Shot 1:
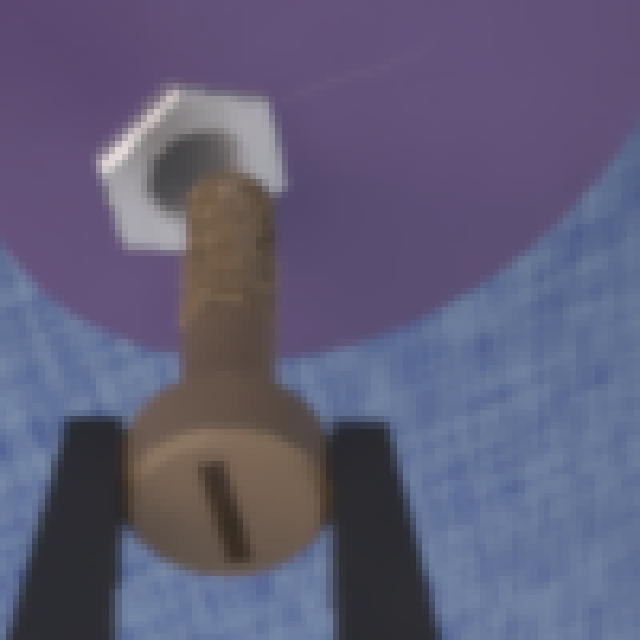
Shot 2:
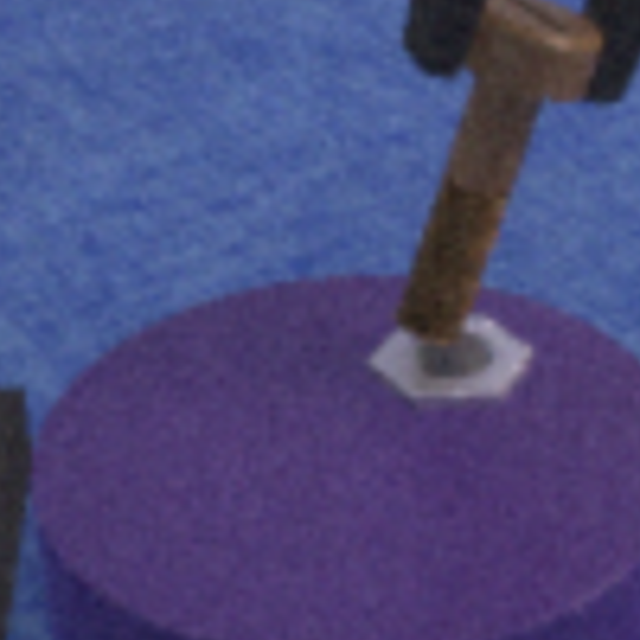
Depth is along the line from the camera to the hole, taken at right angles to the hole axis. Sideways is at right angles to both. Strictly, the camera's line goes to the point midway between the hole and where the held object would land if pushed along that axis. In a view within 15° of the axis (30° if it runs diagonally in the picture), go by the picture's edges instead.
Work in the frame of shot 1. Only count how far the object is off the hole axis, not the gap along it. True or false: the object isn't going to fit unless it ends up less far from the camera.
True
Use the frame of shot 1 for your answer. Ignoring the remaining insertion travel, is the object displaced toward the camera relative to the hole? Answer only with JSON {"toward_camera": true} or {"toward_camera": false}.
{"toward_camera": false}
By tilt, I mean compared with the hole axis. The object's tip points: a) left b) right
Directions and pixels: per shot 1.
b
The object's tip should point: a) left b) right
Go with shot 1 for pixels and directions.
a
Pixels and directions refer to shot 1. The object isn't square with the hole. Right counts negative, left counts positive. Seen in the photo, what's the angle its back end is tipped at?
18.1°
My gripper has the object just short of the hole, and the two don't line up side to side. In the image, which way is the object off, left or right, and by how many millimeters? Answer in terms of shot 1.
Right, 1 mm
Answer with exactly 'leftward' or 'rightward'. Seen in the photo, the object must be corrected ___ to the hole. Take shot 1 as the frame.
leftward
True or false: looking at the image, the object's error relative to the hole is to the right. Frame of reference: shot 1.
True
